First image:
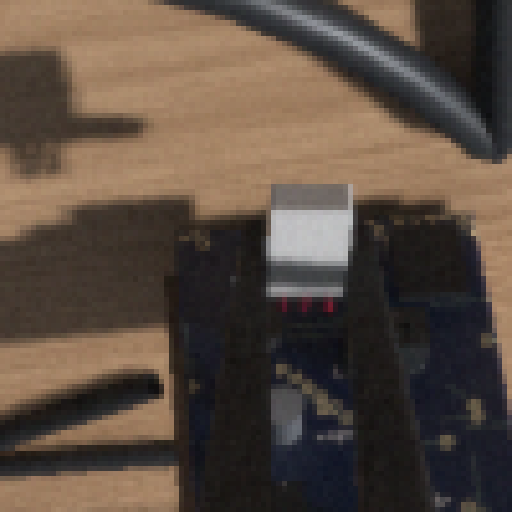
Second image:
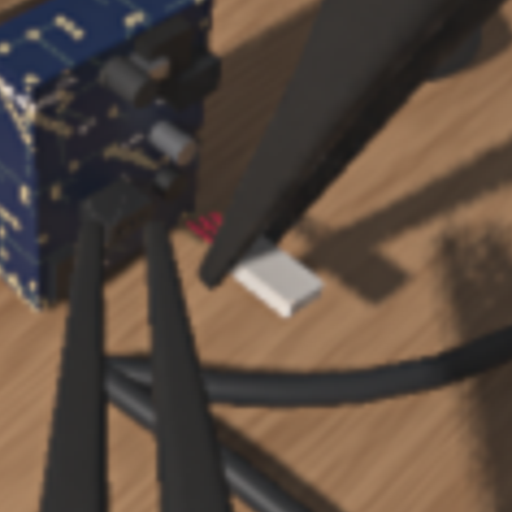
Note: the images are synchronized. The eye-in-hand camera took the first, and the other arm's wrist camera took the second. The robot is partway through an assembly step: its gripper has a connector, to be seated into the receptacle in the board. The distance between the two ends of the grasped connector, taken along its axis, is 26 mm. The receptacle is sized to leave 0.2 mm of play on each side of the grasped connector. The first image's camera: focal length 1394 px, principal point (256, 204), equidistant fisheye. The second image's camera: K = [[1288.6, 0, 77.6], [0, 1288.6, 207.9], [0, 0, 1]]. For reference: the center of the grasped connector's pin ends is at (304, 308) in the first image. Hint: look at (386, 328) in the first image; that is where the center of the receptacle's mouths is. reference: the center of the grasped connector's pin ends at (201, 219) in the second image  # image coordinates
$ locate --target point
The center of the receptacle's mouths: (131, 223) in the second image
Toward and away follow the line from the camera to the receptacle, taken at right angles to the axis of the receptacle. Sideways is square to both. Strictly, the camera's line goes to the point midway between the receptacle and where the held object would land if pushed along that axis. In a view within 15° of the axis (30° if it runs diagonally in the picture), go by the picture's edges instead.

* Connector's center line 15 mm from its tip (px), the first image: (308, 248)
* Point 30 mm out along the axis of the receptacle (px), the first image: (409, 202)
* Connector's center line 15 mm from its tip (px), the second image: (259, 265)
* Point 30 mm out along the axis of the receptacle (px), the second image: (248, 322)
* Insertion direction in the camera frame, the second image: [-0.64, -0.55, 0.54]
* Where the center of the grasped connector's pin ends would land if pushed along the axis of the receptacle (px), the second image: (174, 197)
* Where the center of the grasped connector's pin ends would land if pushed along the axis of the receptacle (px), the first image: (302, 334)

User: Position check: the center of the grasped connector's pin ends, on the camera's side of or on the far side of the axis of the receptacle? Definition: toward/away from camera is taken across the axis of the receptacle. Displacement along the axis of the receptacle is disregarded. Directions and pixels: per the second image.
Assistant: Far side

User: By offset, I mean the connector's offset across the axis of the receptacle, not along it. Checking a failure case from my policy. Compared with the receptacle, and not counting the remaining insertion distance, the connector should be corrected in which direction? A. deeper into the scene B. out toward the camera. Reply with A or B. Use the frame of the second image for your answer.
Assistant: B

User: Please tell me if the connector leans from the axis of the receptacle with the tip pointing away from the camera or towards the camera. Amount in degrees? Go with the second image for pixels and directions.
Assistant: 1 degree away
